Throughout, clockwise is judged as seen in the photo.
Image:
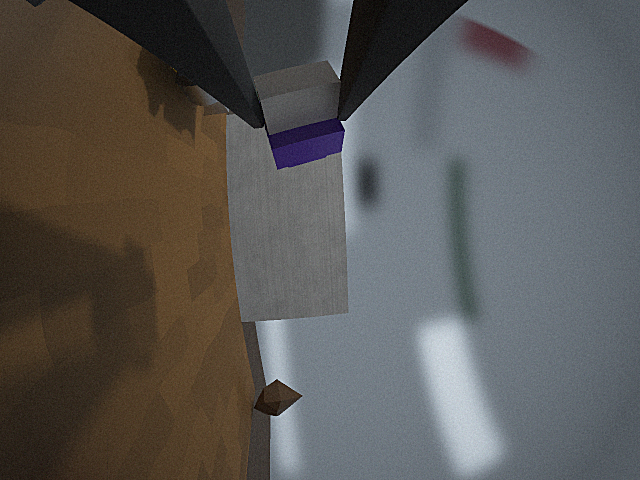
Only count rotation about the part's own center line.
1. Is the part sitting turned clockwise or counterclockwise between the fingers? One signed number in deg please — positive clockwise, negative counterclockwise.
-12.8

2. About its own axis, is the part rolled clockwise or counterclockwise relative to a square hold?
Counterclockwise
